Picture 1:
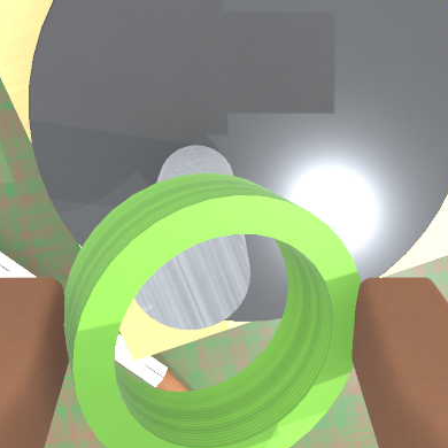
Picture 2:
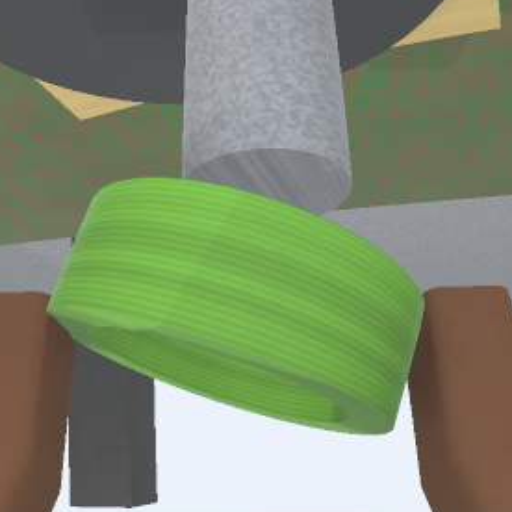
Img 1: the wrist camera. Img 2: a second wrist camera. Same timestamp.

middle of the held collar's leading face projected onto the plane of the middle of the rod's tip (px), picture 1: (199, 275)
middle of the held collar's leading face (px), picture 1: (198, 302)
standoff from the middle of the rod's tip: 9.0 mm
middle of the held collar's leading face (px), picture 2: (254, 266)
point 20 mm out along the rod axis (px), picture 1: (183, 341)
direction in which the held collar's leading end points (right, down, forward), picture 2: [0.31, -0.90, 0.31]
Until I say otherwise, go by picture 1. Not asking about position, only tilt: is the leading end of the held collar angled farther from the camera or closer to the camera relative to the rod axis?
farther
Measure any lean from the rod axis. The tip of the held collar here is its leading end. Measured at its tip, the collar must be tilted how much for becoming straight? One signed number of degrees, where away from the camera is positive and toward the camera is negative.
-2°
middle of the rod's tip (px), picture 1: (189, 275)
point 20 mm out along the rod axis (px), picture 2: (272, 367)
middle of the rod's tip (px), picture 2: (267, 191)
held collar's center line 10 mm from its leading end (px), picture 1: (223, 334)
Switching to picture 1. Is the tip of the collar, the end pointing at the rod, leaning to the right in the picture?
No
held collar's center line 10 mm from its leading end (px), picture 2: (225, 354)
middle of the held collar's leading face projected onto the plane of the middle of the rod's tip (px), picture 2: (252, 190)
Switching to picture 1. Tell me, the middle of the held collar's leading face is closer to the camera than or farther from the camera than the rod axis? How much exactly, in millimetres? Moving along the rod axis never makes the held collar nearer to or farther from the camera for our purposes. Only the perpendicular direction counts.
farther, 0.1 mm
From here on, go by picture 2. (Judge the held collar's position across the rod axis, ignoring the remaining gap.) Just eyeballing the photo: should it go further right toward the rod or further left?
It should go further right.
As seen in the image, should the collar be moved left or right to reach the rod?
Right
